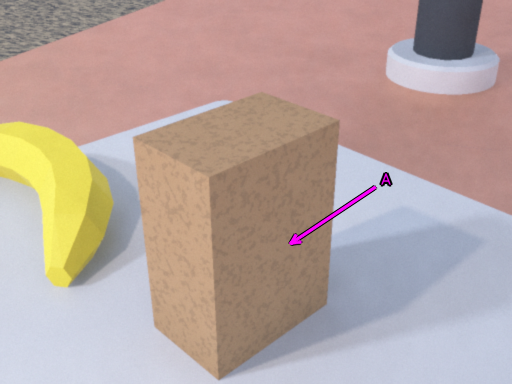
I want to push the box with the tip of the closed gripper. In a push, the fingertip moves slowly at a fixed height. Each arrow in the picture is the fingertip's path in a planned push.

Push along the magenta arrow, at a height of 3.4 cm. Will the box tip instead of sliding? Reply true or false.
false
